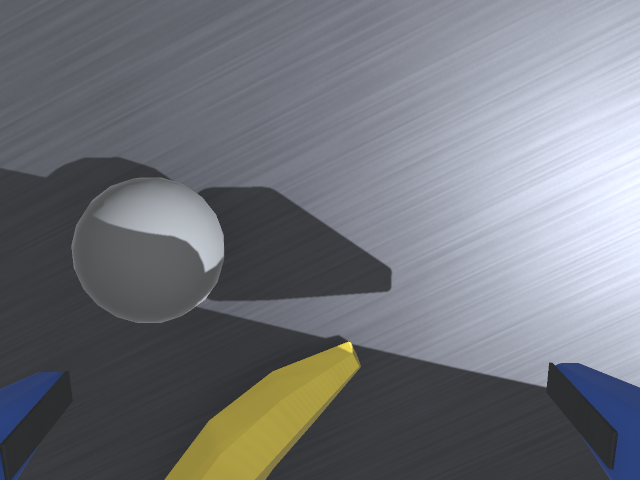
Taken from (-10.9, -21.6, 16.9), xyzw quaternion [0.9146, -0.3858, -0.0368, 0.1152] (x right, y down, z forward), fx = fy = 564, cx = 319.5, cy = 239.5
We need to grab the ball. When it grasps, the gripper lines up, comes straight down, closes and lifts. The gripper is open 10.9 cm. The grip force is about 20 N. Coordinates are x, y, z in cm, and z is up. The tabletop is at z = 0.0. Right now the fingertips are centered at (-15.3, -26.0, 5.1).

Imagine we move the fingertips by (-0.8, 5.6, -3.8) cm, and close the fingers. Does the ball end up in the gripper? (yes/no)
yes

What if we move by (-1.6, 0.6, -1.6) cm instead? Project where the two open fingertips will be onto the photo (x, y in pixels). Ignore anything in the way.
(36, 380) and (459, 373)

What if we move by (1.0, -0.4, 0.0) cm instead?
(113, 366) and (591, 358)
